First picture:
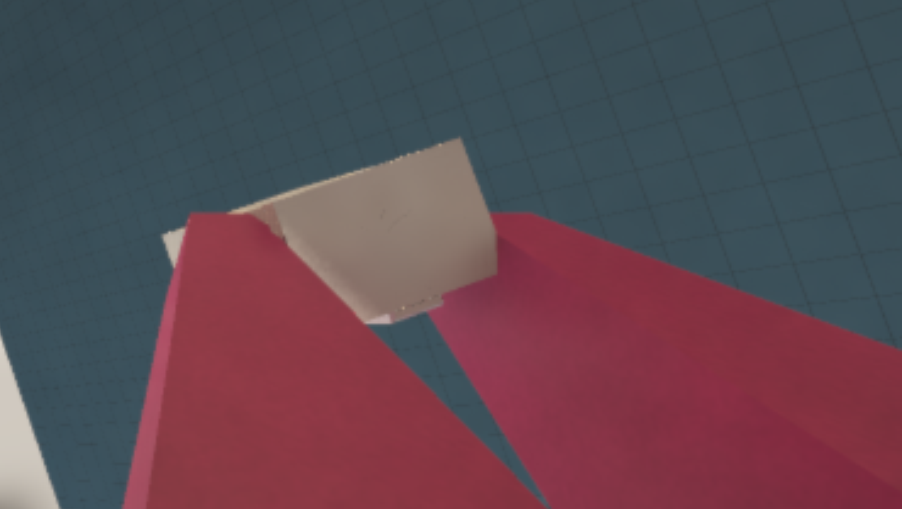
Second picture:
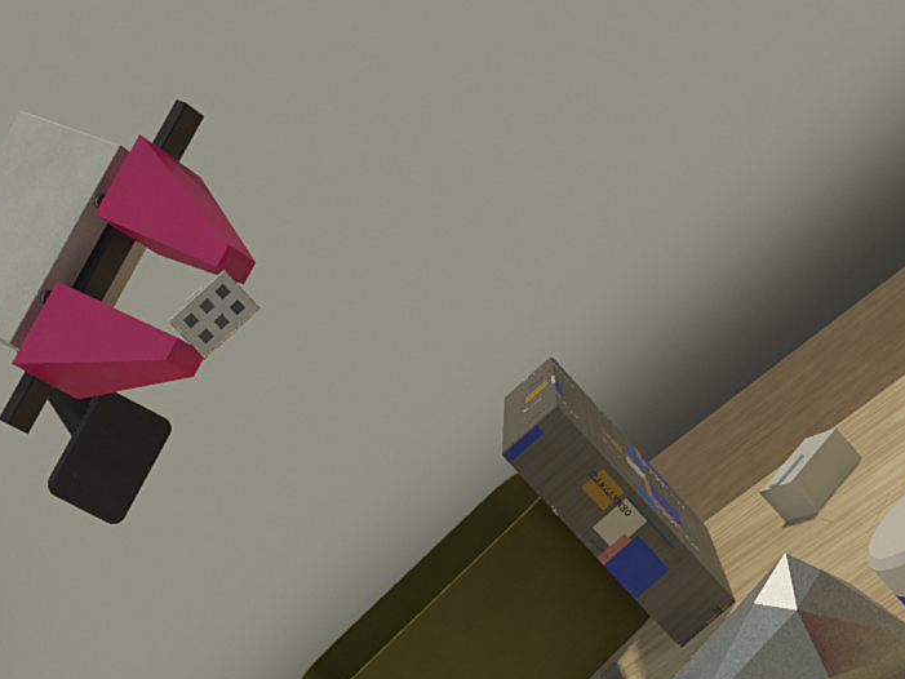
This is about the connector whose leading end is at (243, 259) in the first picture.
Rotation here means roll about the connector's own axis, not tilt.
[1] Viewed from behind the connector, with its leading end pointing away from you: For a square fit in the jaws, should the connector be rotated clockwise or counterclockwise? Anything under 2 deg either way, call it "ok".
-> clockwise
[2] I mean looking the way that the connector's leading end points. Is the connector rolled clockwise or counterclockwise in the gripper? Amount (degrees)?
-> counterclockwise, 19 deg
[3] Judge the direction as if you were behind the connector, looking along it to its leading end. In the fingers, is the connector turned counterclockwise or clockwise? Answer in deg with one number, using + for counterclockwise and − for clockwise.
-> 19
